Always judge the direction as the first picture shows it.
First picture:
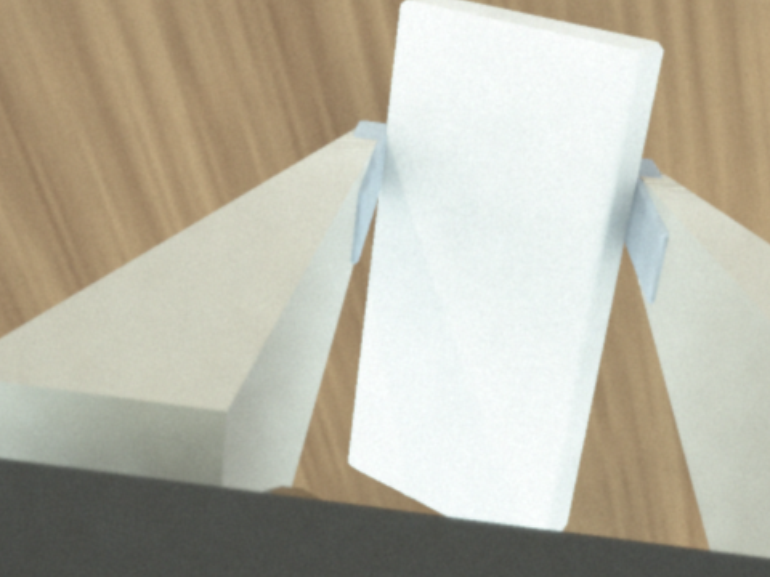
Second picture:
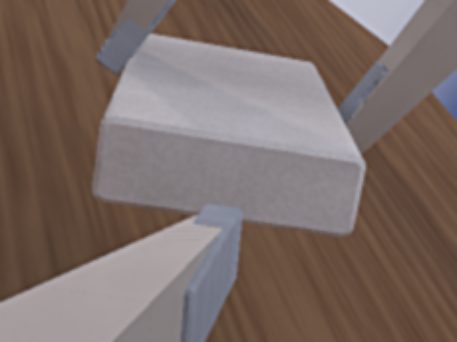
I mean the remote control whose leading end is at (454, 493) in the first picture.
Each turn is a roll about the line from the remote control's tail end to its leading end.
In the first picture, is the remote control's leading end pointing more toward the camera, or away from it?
Away
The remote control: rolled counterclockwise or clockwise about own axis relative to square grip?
Clockwise
